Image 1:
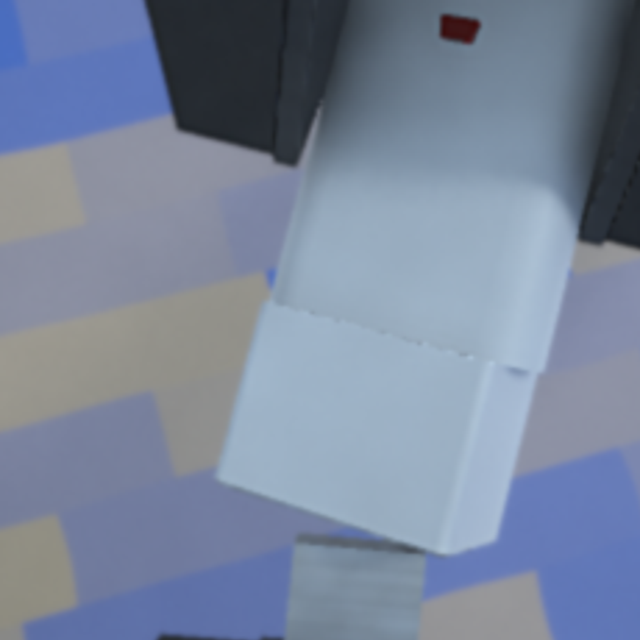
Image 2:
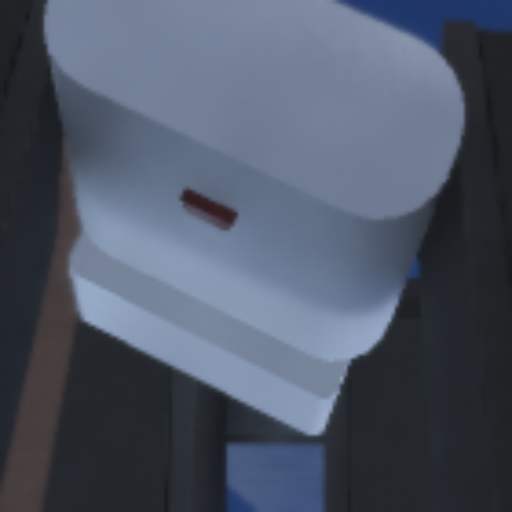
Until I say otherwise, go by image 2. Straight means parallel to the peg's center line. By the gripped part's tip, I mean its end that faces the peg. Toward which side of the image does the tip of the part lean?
Left
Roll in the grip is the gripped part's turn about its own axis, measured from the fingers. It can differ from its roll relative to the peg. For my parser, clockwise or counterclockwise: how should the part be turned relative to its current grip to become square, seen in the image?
counterclockwise
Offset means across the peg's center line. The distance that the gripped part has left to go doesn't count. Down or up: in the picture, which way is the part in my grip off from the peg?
up
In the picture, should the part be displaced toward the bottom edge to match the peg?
Yes
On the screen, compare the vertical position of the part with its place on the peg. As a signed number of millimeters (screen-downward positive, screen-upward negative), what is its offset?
-0.6 mm
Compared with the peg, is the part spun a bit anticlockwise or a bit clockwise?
clockwise
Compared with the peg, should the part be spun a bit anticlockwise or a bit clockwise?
anticlockwise
